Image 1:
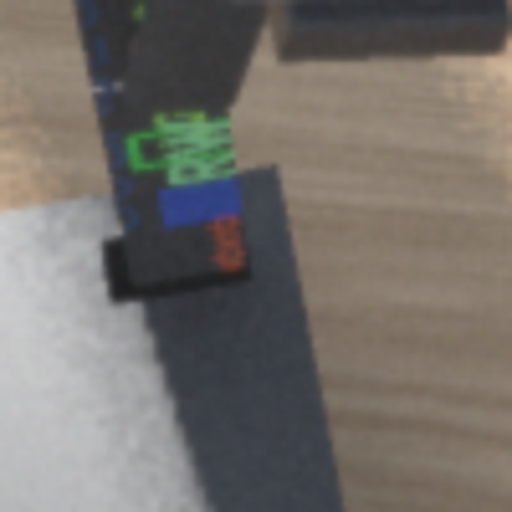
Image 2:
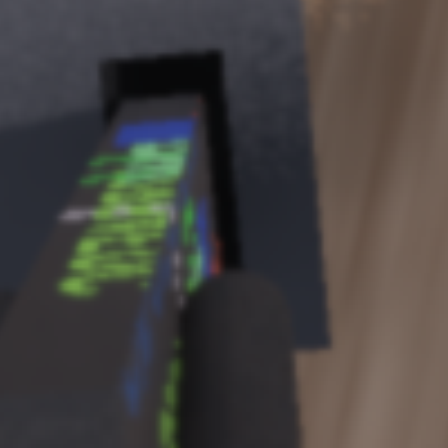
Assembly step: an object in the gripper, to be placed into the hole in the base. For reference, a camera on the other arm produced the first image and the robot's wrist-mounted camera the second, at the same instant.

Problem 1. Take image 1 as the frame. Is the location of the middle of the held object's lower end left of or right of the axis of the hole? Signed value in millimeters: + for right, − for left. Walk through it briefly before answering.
Leading end at (187, 257), hole at (176, 260)
Gap along the axis ≈ 0.2 mm
Pushed straight in, it lands at (187, 258)
Its miss has a component of 11.1 px right
Scale that way ≈ 8.05 px/mm
Offset = 11.1 / 8.05 = 1.4 mm
=> 1.4
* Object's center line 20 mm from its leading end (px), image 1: (175, 183)
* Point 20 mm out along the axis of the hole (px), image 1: (162, 186)
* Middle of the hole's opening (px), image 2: (172, 173)
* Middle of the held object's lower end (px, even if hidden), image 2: (173, 192)
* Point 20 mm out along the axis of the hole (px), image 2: (157, 219)
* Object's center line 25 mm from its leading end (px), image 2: (155, 255)
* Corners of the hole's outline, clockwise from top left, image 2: (97, 60), (222, 48), (244, 284), (122, 295)
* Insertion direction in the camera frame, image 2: [0.00, -0.21, 0.98]
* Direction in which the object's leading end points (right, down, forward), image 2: [0.00, -0.22, 0.98]
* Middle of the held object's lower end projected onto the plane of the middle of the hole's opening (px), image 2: (173, 191)
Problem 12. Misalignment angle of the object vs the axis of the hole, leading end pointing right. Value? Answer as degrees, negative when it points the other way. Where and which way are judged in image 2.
0
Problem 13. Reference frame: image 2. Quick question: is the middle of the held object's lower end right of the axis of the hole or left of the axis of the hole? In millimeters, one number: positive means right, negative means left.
0.1
